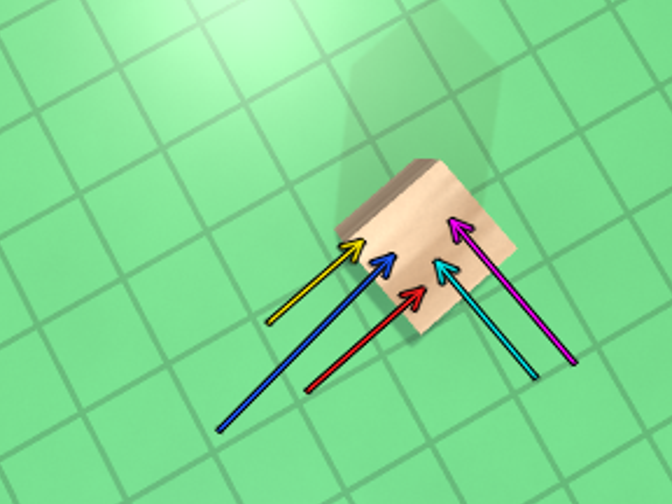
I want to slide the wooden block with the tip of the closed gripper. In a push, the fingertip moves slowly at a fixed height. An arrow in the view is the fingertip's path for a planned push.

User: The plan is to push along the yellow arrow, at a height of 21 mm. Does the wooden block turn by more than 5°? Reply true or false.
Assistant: true
